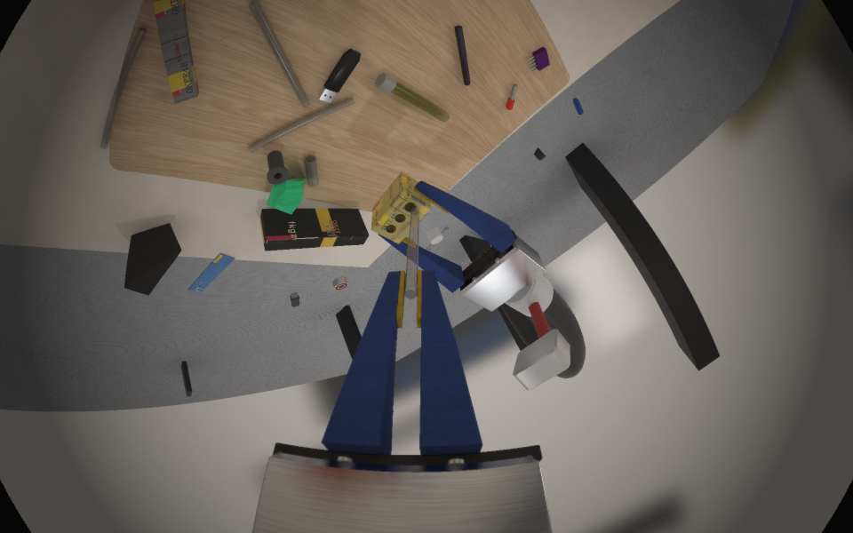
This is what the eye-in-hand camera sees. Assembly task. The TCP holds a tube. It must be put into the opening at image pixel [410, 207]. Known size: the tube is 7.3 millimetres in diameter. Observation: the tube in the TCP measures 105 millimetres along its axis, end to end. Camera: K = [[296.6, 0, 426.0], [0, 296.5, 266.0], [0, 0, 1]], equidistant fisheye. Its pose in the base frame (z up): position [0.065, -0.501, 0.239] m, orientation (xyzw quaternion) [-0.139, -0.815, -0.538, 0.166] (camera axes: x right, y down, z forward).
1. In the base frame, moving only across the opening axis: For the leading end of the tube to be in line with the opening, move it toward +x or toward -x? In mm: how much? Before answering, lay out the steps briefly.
Move to the right ≈ -3.9 mm, along [-0.95, 0.03, 0.31]
Move away from the viewer ≈ -3.4 mm, along [0.13, 0.93, 0.33]
x: -3.9 × -0.95 + -3.4 × 0.13 = 3.3 mm
So: +x, 3.3 mm
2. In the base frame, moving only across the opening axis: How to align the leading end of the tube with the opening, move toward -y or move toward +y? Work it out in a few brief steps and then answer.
Move to the right ≈ -3.9 mm, along [-0.95, 0.03, 0.31]
Move away from the viewer ≈ -3.4 mm, along [0.13, 0.93, 0.33]
y: -3.9 × 0.03 + -3.4 × 0.93 = -3.3 mm
So: -y
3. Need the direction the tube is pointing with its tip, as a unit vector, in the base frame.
[-0.33, 0.53, -0.78]
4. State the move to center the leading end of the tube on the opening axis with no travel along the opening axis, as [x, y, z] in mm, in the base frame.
[3.2, -3.3, -2.3]
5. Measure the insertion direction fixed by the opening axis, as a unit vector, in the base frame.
[-0.28, 0.36, -0.89]
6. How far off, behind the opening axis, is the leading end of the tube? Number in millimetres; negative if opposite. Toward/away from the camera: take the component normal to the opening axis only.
3.4
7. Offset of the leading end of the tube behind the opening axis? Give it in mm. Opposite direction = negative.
3.4
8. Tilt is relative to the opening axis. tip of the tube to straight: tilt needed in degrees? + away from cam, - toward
-11°
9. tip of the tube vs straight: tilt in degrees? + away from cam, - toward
+11°
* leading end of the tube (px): (415, 211)
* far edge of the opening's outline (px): (410, 211)
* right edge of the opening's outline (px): (415, 206)
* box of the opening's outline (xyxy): [404, 202, 415, 211]
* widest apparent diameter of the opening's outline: 11 px
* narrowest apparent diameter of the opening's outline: 9 px
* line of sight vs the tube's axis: 25 degrees
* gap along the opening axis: 2.1 mm
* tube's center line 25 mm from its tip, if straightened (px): (417, 230)
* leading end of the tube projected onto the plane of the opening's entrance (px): (415, 210)
